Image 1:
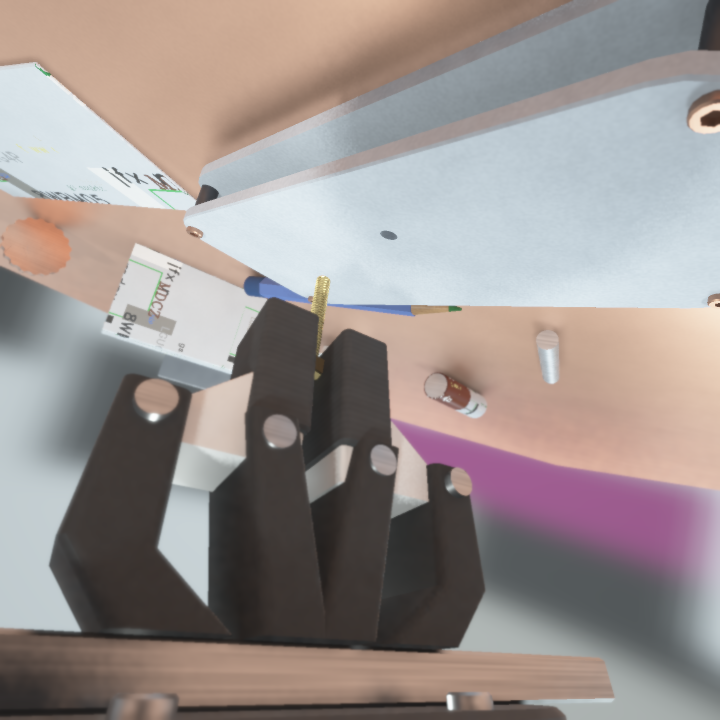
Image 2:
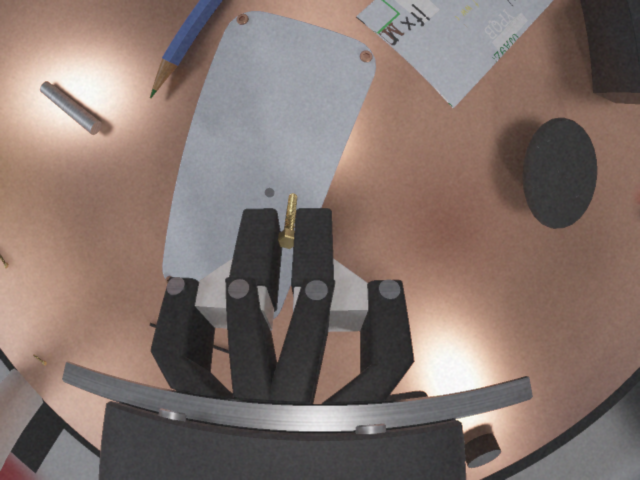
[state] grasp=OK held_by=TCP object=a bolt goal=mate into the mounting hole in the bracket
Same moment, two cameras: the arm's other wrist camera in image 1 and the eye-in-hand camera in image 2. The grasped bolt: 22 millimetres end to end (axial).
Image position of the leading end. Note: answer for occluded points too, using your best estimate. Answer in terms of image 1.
(323, 279)
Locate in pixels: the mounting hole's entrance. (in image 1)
(388, 235)
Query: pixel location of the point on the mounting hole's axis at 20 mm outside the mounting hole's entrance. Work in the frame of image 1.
(363, 321)
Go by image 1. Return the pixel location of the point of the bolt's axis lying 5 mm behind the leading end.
(320, 299)
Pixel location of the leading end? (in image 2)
(293, 196)
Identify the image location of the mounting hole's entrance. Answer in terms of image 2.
(269, 192)
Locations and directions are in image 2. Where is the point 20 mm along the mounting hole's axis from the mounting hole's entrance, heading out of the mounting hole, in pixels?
(258, 204)
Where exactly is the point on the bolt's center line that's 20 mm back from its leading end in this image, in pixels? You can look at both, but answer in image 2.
(287, 238)
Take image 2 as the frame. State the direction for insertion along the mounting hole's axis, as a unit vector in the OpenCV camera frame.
[0.01, -0.35, 0.94]
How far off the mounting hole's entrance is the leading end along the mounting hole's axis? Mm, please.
14.8 mm
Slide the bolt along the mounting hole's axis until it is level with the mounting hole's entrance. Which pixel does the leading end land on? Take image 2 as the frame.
(297, 188)
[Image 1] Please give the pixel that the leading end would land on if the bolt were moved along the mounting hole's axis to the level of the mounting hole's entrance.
(343, 214)
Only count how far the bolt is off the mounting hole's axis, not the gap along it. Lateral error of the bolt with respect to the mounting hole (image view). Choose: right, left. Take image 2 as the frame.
Right
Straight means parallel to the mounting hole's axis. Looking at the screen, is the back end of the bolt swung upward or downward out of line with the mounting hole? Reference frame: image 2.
downward
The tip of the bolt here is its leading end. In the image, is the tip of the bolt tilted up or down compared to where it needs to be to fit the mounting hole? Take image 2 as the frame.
up
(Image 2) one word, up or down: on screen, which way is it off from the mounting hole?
up
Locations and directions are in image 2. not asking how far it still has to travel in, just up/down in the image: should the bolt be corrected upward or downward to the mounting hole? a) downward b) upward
a
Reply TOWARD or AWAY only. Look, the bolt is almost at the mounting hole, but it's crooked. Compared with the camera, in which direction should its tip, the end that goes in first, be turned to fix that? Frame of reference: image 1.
TOWARD
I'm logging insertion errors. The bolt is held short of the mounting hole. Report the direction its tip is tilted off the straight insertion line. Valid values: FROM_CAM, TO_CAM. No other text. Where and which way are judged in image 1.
FROM_CAM
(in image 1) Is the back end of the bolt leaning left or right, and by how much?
Right, 7°
